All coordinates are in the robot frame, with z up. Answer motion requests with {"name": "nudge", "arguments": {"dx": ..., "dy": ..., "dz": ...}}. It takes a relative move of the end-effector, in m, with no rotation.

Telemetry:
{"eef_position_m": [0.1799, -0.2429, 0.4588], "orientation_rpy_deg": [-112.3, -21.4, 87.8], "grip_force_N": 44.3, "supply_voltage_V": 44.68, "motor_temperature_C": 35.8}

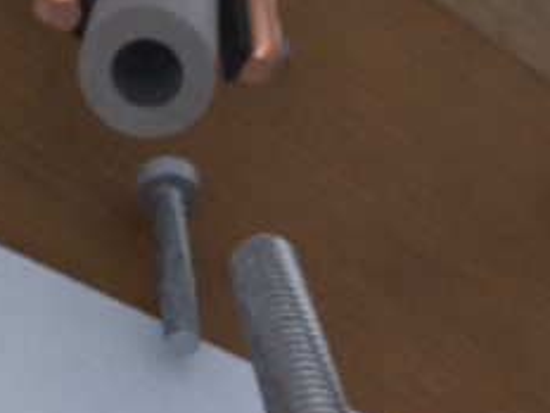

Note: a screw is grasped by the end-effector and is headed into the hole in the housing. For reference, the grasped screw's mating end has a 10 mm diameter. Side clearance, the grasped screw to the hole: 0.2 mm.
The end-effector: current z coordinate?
0.4588 m
